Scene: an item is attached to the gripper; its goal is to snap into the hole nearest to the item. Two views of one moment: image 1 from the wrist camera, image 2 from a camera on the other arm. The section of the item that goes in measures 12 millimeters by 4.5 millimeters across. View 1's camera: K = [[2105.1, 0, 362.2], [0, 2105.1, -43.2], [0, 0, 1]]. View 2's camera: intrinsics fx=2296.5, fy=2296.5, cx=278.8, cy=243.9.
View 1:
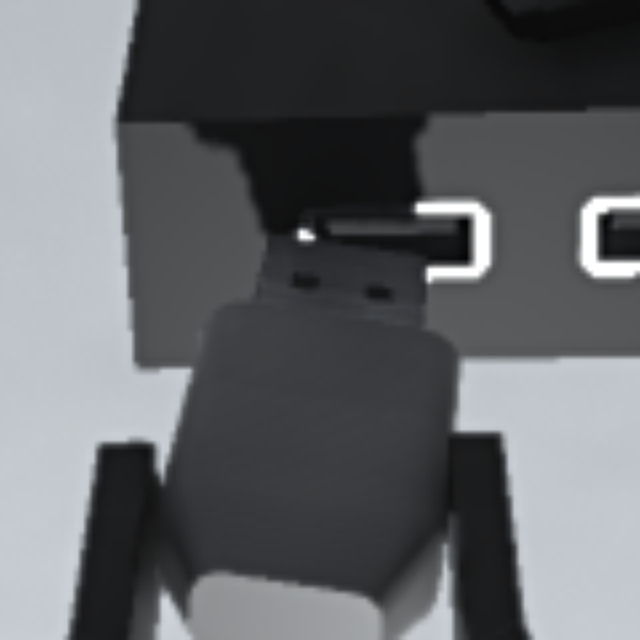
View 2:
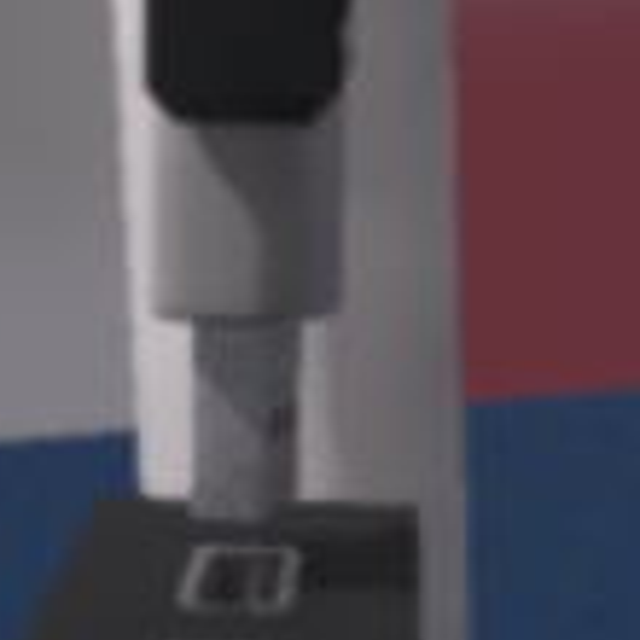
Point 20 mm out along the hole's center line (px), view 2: (245,251)
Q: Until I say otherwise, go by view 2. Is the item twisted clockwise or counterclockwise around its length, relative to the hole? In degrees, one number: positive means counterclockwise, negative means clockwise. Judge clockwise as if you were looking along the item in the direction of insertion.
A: -8
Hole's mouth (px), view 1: (393,242)
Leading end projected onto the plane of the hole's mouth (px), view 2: (245,561)
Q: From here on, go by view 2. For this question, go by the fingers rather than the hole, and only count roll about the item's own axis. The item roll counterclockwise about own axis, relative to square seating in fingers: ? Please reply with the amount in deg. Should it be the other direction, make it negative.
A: -8
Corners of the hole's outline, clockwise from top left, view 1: (309,216), (475,212), (475,267), (312,271)
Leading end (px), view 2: (246,509)
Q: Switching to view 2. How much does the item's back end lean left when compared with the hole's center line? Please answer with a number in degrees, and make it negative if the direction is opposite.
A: 0
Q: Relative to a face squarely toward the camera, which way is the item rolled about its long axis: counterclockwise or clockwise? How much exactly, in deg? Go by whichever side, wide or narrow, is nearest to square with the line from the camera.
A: 12 deg clockwise
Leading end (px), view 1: (346,268)
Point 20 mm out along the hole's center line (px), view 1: (401,408)
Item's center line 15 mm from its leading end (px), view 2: (250,268)
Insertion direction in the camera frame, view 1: [-0.01, -0.43, 0.90]
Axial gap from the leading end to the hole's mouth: 0.3 cm
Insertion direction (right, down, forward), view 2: [-0.02, 0.99, 0.13]
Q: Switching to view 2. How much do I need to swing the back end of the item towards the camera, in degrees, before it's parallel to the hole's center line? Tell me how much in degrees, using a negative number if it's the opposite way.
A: +6
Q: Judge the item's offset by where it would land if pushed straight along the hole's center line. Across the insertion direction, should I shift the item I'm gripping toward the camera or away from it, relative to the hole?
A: I should shift it toward the camera.
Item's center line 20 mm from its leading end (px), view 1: (316,442)
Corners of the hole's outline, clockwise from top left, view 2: (209,549), (286,551), (275,606), (191,604)
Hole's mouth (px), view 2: (240,576)
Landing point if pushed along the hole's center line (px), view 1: (346,243)
